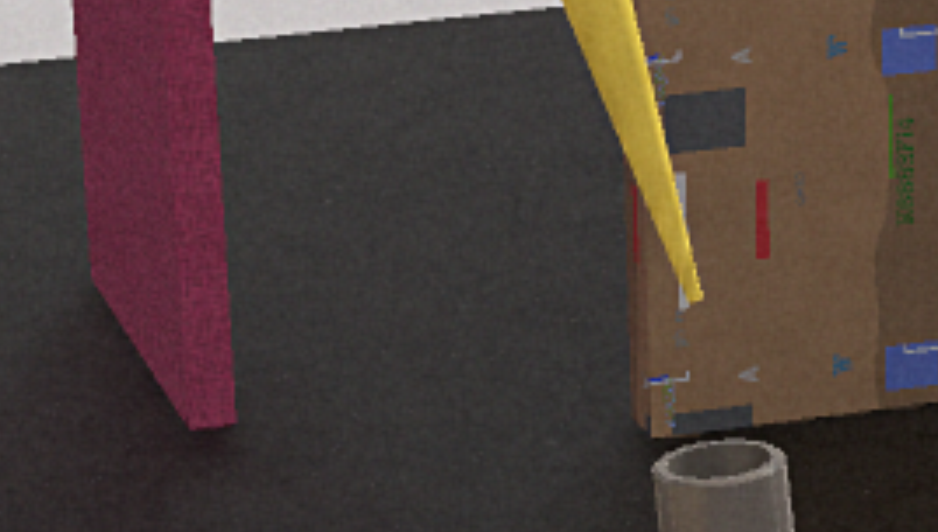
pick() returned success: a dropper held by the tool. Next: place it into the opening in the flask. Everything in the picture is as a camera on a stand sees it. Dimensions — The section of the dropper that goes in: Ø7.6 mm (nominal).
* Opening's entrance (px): (718, 460)
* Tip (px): (694, 299)
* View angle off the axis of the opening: 71 degrees
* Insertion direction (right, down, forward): [0.13, 0.96, 0.25]
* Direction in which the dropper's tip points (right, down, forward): [0.32, 0.91, 0.27]
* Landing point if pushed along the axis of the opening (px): (713, 458)
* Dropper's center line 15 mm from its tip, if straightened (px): (678, 153)
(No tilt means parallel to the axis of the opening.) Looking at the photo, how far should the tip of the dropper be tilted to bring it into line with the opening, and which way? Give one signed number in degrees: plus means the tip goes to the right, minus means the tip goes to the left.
-11°
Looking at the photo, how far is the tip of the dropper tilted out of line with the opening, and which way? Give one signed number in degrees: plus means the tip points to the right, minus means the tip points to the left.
11°
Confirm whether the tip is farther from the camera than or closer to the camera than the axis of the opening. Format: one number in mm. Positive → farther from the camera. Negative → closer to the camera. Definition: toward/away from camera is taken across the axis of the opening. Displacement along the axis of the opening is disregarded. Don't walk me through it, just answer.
0.8
